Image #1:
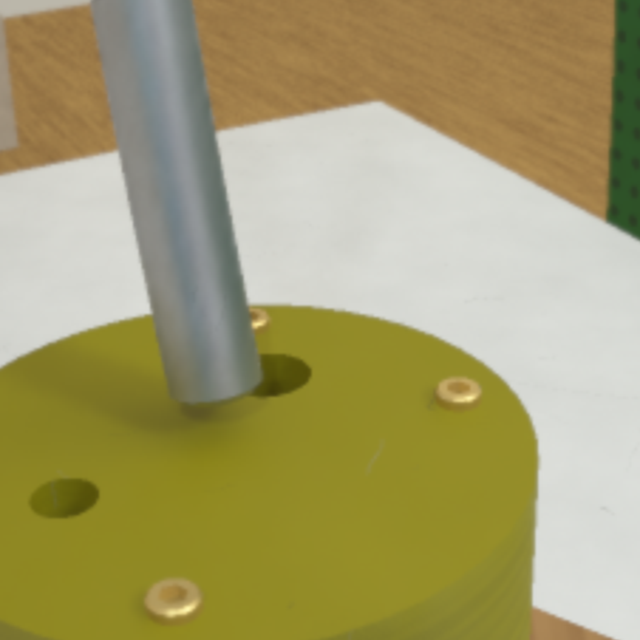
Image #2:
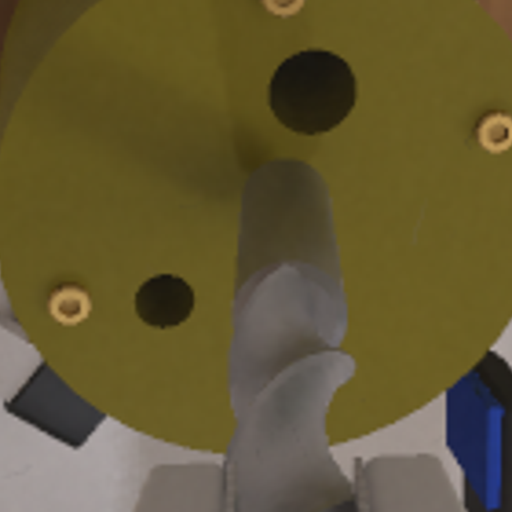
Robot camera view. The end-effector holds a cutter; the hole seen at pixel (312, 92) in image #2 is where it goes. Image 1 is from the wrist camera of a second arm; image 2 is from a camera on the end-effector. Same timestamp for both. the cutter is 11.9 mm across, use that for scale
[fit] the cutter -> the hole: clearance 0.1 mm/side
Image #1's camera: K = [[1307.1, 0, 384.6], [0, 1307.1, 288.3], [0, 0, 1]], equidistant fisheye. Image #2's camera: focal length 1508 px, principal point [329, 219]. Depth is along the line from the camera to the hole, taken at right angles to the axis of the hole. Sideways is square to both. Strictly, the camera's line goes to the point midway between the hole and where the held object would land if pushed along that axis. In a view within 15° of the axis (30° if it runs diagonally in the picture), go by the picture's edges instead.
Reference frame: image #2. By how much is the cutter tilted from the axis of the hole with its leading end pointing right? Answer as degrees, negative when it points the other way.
4

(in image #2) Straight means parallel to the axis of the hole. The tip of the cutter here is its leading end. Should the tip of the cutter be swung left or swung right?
It should be swung left.

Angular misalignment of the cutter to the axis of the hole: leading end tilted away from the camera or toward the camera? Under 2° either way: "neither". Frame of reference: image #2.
Away

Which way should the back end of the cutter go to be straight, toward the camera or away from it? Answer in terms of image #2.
Away from the camera, by 12°.

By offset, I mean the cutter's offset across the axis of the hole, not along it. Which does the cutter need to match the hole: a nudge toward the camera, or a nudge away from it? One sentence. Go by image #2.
It needs a nudge toward the camera.

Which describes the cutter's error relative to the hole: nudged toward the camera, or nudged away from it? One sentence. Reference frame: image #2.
It's nudged away from the camera.

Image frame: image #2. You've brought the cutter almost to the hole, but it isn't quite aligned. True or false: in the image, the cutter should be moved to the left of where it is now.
False
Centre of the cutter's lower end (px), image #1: [217, 394]
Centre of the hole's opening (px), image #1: [266, 374]
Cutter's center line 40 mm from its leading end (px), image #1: [155, 78]
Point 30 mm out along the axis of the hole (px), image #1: [252, 165]
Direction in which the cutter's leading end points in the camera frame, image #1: [0.16, 0.95, 0.26]
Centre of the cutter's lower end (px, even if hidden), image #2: [285, 199]
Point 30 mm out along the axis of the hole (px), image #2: [356, 178]
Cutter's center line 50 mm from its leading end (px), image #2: [289, 315]
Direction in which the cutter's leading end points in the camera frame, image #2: [-0.04, -0.25, 0.97]
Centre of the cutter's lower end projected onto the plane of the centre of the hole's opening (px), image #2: [280, 185]
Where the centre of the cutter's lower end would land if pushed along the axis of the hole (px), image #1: [220, 426]
